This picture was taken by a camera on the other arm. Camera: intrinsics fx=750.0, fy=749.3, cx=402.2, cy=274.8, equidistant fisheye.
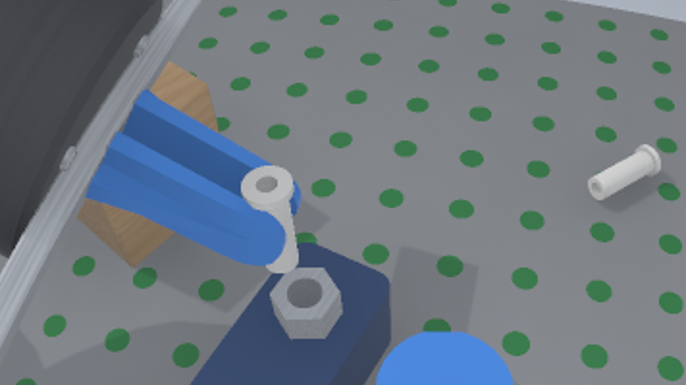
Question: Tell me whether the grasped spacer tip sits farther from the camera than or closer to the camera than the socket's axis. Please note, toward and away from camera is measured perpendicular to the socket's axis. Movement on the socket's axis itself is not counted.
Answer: Farther

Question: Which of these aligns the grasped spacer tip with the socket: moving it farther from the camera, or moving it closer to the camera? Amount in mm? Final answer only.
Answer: 4 mm closer

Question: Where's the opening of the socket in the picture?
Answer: [304, 292]

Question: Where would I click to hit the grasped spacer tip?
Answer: [281, 259]

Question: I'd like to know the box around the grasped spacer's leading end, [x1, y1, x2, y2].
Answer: [264, 246, 298, 273]

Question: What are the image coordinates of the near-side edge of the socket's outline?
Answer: [308, 307]

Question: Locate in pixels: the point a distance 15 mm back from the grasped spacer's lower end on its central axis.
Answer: [273, 218]

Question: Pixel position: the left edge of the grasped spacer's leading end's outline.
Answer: [264, 263]

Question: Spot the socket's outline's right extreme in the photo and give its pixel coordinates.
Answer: [322, 289]

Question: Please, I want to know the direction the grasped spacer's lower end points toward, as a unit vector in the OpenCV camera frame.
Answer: [0.00, 0.59, 0.81]

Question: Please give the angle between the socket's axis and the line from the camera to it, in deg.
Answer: 34

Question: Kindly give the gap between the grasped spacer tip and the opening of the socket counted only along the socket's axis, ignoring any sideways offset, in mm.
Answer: 9

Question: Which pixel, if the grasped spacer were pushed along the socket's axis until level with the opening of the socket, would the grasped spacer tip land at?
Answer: [286, 282]

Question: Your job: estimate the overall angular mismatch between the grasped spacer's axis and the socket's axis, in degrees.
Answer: 1
